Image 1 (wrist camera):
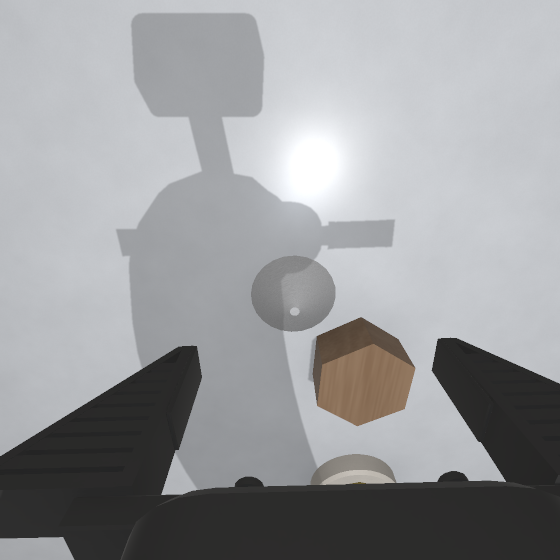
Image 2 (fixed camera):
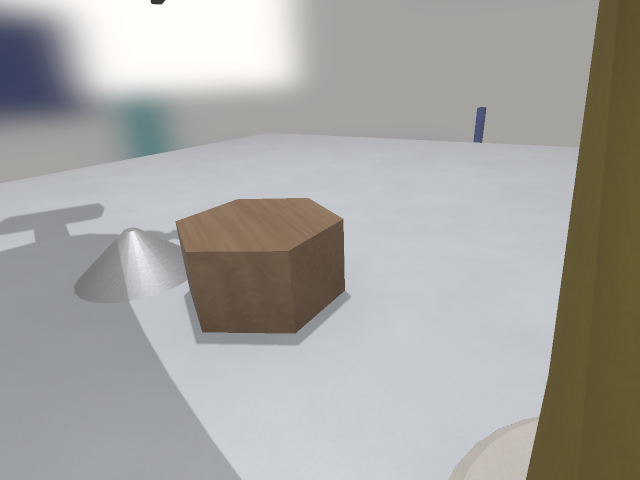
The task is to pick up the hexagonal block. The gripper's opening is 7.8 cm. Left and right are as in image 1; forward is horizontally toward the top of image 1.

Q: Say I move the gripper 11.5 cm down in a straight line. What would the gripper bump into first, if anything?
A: Nothing
